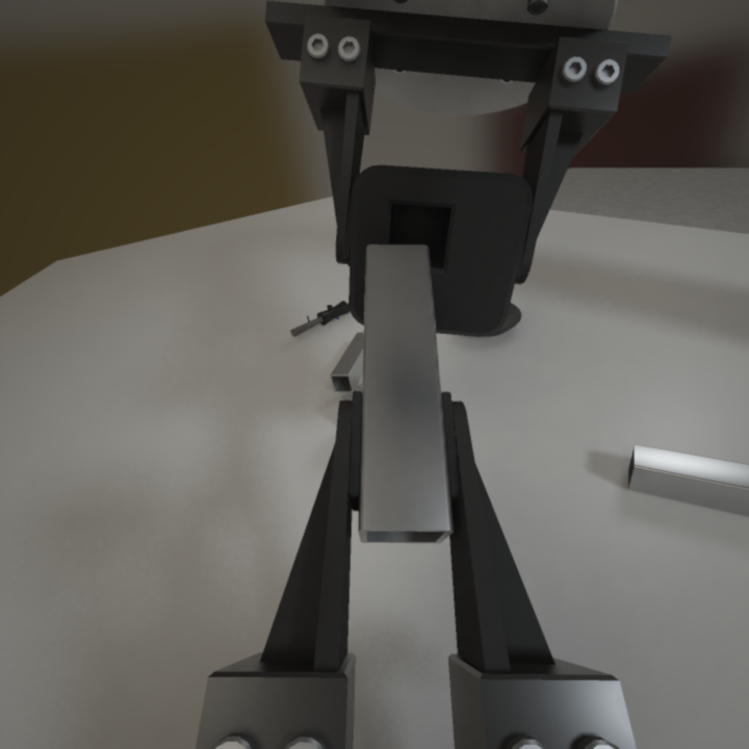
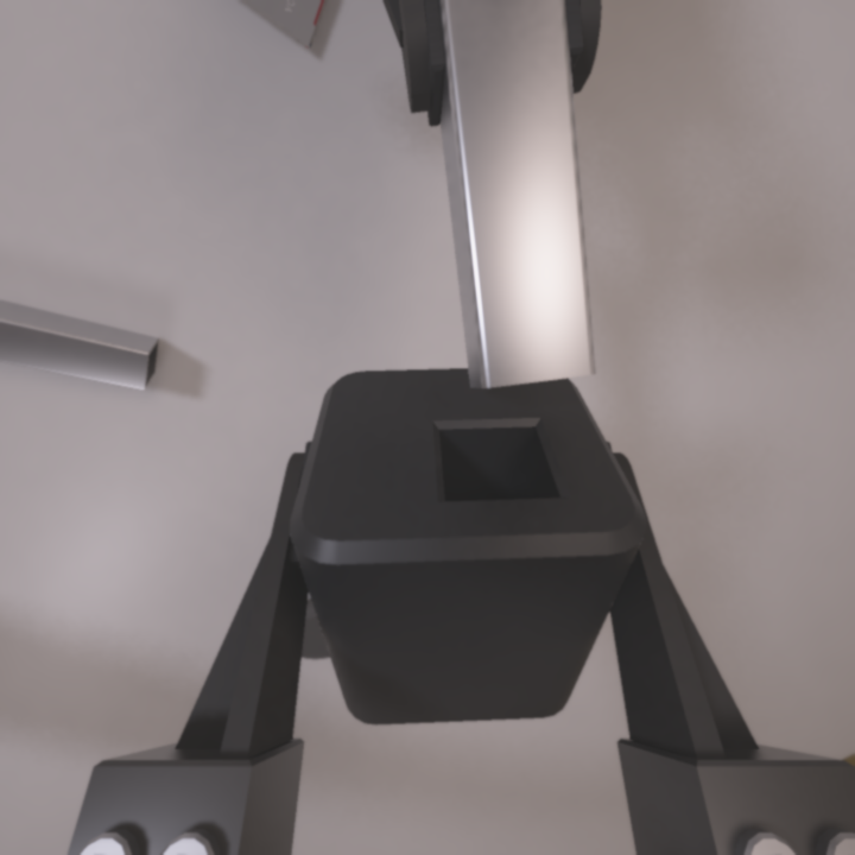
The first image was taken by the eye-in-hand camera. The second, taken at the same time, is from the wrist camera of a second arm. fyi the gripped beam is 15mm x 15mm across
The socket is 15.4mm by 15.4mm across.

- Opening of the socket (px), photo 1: (418, 237)
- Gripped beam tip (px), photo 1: (396, 268)
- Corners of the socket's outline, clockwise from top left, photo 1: (391, 203), (452, 208), (443, 269), (387, 265)
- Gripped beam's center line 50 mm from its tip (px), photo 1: (401, 459)
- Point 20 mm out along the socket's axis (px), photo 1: (419, 250)
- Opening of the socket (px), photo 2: (495, 455)
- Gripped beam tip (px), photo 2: (526, 381)
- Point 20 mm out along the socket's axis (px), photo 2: (508, 326)
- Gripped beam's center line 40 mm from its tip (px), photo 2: (497, 84)
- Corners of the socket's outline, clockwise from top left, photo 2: (439, 424), (536, 421), (562, 492), (445, 496)
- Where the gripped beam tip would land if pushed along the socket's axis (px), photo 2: (520, 425)
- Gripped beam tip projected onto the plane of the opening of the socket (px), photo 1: (397, 262)
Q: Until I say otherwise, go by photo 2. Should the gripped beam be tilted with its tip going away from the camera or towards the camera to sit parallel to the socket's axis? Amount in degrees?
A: Away, 30°
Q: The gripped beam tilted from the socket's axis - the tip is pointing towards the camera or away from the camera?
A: Towards
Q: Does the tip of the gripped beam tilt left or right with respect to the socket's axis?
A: Right
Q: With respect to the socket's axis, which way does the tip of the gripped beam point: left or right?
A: Right
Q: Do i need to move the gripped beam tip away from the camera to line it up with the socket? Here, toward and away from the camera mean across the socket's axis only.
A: No
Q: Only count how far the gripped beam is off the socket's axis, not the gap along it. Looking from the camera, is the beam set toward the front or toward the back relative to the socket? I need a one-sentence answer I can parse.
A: It is set toward the back.
